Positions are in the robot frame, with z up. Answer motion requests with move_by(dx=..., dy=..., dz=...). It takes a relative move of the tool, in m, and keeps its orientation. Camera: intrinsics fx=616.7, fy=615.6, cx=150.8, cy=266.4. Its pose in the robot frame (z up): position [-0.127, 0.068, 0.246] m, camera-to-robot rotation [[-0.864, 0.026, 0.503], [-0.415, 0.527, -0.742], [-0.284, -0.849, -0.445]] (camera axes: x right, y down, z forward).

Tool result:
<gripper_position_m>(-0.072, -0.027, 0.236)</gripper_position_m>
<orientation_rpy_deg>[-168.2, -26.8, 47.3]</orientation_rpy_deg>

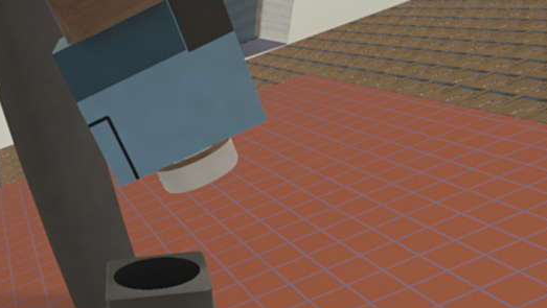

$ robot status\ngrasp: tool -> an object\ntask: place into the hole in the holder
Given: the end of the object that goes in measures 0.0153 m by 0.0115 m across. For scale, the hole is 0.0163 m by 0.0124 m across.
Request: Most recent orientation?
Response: [-168.2, -26.8, 47.3]
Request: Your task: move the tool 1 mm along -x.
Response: move_by(dx=-0.001, dy=0.000, dz=0.000)
